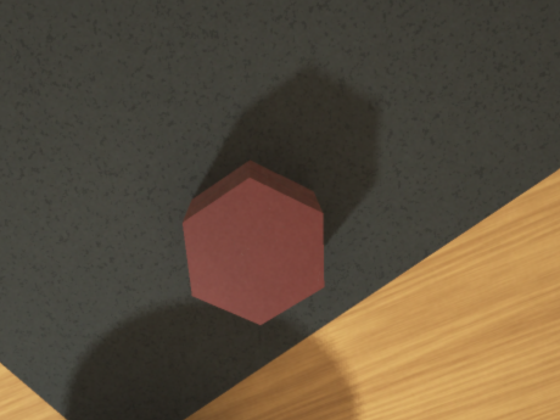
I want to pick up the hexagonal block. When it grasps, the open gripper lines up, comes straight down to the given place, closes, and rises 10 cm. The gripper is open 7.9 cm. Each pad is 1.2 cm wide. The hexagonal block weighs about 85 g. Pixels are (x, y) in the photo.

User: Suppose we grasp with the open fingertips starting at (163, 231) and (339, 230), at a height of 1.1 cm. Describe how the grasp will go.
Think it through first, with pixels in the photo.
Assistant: Way in: clear.
The fingers overlap it by 2.3 cm from their tips.
Width at the pads: 5.6 cm
Once gripped, the pads press on it head-on.
Weight: about 85 g
Center of mass: (255, 241), 0.3 cm horizontally from the middle of where it's gripped
The pads can hold that.
Answer: It's held firmly, and lifts cleanly.
